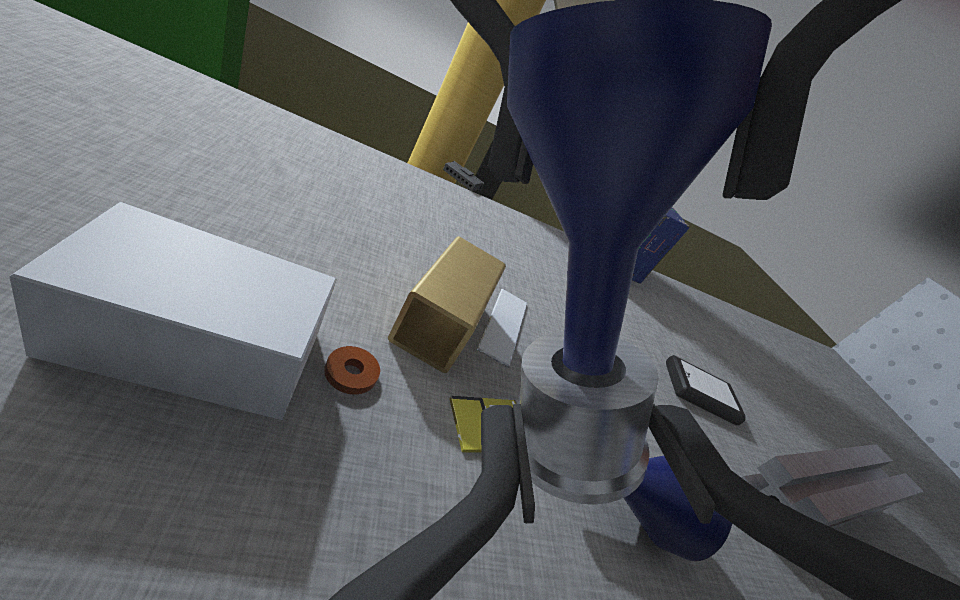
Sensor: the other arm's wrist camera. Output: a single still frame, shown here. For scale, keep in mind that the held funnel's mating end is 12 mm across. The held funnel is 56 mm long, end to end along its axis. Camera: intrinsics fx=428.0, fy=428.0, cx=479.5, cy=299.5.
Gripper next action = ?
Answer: Swing the held funnel's back end 8 deg towards the camera, pivoting on its tip. Then push it straight in.

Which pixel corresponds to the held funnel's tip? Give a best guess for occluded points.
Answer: [587, 363]

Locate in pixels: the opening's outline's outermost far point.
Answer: [590, 345]

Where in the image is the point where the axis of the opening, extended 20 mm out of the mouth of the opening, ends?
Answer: [599, 272]

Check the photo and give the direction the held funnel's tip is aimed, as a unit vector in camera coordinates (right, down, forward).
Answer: [-0.03, 0.94, 0.34]

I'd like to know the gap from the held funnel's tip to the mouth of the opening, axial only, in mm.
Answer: 1

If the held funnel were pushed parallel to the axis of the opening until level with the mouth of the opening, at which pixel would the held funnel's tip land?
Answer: [587, 366]
